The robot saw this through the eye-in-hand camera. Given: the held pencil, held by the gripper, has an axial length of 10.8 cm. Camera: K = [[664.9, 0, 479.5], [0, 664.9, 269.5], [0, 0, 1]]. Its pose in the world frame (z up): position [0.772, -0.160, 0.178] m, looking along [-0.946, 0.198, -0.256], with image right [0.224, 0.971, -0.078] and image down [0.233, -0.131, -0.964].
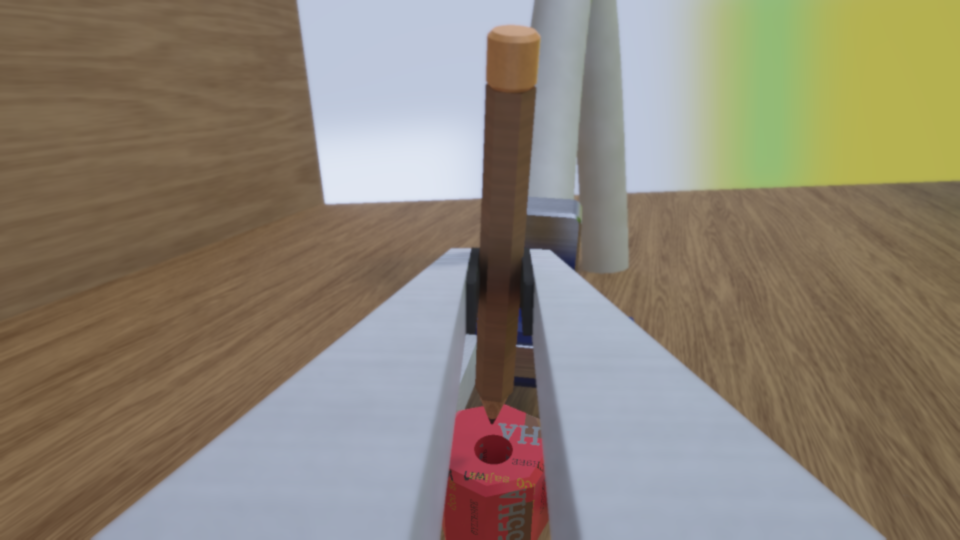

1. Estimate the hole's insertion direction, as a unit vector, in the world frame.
[-0.32, 0.00, -0.95]
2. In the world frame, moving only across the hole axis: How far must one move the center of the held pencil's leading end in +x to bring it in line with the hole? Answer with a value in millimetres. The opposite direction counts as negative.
-0.9
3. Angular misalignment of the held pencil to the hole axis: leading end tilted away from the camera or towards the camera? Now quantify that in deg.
Away, 1°
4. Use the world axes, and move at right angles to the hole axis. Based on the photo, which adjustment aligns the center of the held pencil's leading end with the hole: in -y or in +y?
+y
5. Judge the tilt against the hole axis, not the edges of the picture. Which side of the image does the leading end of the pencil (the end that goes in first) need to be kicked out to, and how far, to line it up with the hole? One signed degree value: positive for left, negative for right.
-2°
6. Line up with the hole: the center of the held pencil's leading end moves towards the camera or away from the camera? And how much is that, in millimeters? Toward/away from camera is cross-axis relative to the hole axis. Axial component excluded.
Away, 1.1 mm
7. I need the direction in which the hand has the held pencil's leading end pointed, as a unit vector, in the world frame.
[-0.35, -0.03, -0.94]
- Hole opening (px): [493, 449]
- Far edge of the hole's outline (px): [493, 434]
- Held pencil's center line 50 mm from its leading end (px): [500, 278]
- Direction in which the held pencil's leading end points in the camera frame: [-0.03, 0.83, 0.56]
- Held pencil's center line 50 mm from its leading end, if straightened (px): [493, 276]
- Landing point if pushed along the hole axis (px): [491, 452]
